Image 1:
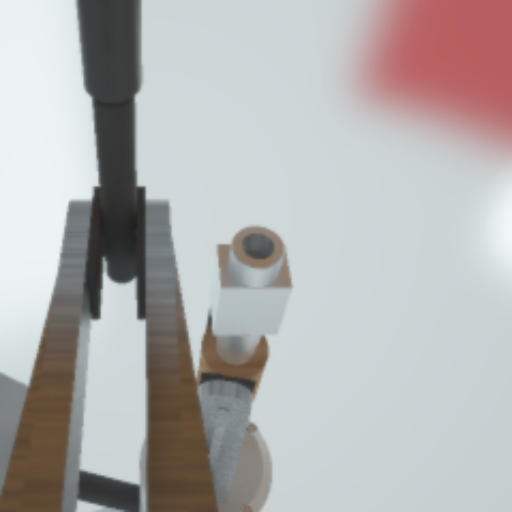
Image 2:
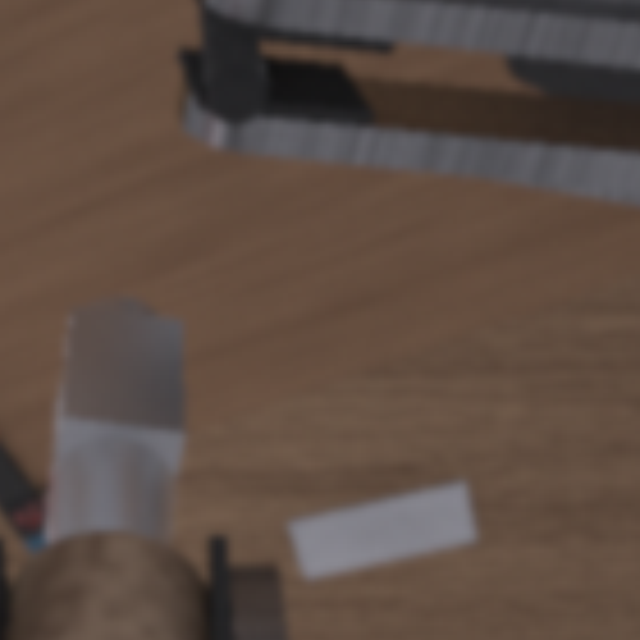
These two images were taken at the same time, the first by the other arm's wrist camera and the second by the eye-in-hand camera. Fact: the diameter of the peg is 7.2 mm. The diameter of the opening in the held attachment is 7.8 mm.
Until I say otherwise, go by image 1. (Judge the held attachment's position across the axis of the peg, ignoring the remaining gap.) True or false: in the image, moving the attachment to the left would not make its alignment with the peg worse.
True
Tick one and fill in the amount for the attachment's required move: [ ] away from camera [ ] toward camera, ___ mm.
Toward camera, 13 mm
